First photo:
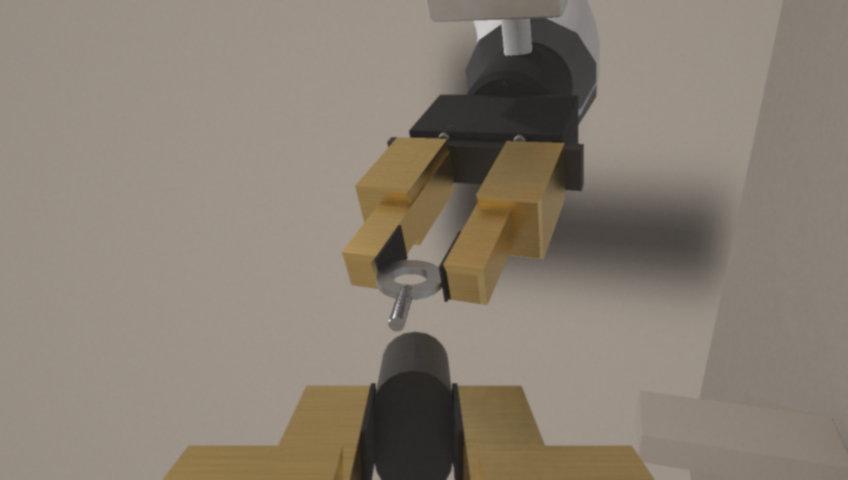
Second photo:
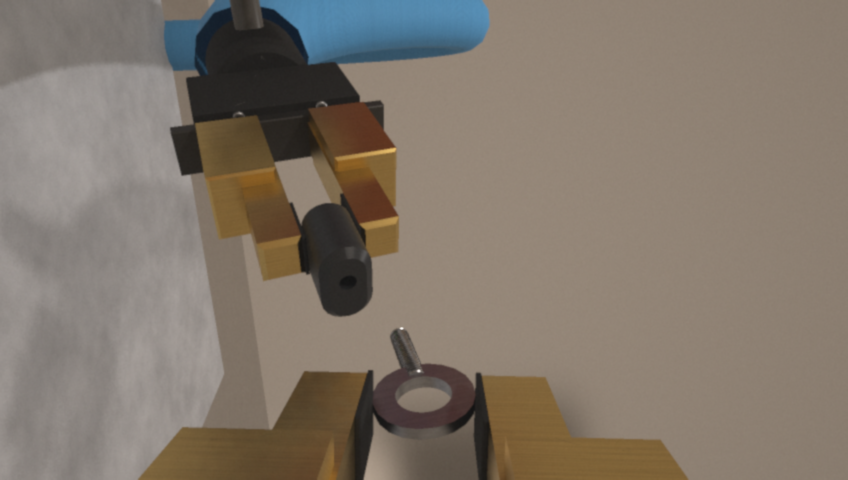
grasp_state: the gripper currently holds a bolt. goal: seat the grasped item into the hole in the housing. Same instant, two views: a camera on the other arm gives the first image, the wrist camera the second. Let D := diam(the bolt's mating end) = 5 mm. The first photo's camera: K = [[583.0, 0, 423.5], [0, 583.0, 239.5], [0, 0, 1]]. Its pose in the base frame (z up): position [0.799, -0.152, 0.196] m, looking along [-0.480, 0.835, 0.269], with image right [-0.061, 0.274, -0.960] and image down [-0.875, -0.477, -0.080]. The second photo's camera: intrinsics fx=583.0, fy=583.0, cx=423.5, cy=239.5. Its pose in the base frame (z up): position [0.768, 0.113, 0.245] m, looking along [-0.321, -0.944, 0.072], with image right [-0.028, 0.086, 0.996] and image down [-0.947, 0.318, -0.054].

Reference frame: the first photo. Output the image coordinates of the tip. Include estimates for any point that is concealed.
(396, 325)
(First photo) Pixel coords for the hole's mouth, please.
(415, 372)
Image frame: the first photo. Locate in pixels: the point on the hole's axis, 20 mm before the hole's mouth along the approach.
(416, 344)
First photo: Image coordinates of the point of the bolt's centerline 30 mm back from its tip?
(411, 275)
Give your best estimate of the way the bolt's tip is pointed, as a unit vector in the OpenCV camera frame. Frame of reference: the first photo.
[-0.13, 0.43, -0.89]
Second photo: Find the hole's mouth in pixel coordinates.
(348, 282)
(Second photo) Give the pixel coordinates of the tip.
(399, 335)
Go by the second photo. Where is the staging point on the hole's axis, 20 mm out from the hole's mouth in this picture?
(368, 329)
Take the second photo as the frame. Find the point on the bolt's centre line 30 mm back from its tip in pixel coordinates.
(427, 407)
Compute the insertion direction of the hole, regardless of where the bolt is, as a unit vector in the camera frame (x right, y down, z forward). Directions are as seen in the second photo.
[-0.36, -0.58, 0.73]
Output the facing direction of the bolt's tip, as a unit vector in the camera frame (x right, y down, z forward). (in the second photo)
[-0.24, -0.36, 0.90]
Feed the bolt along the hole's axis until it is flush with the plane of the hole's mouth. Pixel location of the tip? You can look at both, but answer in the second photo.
(367, 270)
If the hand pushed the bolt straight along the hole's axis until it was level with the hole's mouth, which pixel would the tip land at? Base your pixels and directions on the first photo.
(390, 360)
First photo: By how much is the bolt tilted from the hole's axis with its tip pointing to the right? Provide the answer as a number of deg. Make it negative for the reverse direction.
-6
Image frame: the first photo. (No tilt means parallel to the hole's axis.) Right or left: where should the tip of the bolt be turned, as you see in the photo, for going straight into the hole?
right
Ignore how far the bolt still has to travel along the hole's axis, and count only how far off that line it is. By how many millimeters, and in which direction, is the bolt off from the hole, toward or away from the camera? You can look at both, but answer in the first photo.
2.5 mm toward the camera
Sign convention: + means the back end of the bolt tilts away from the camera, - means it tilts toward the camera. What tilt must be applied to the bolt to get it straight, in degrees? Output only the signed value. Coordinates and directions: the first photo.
+16
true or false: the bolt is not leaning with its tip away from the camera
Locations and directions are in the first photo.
false
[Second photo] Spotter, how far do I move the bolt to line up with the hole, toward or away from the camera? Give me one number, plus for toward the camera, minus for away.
-1.3 mm
